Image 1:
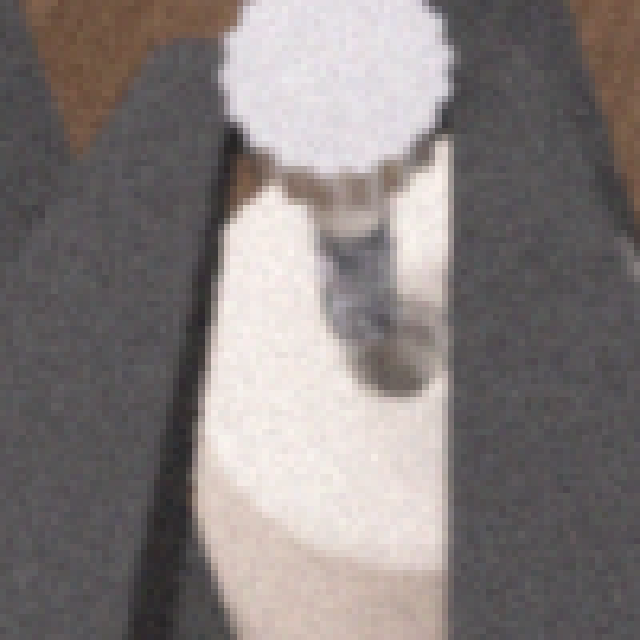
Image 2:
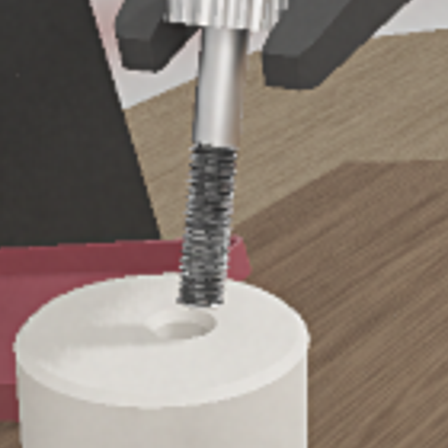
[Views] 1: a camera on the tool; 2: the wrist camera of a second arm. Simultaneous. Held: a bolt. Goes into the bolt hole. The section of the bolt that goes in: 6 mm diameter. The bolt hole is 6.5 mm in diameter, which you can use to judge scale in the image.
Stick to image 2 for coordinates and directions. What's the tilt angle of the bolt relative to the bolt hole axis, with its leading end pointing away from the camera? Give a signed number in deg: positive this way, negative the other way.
-9.5
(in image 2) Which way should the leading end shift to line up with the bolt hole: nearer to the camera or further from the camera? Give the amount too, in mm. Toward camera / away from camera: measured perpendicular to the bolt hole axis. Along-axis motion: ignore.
further, 2 mm
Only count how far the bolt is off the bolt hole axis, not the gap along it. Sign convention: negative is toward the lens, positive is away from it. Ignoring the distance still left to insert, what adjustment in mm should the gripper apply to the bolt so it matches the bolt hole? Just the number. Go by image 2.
2
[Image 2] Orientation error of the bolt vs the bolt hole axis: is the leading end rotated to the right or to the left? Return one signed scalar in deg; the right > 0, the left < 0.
-6.3
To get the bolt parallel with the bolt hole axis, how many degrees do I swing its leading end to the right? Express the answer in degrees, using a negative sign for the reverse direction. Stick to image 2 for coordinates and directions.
6.3
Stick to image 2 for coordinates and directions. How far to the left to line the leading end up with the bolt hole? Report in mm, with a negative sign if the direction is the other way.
2
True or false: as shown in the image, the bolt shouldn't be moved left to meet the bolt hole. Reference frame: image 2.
False
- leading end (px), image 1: (360, 309)
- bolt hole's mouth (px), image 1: (401, 348)
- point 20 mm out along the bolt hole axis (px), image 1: (403, 186)
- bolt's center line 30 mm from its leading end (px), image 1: (342, 129)
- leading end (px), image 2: (200, 303)
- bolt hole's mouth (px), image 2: (180, 323)
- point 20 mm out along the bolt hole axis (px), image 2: (177, 169)
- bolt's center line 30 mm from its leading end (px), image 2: (223, 56)
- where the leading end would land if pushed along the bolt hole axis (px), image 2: (200, 330)
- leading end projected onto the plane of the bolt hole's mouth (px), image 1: (360, 336)
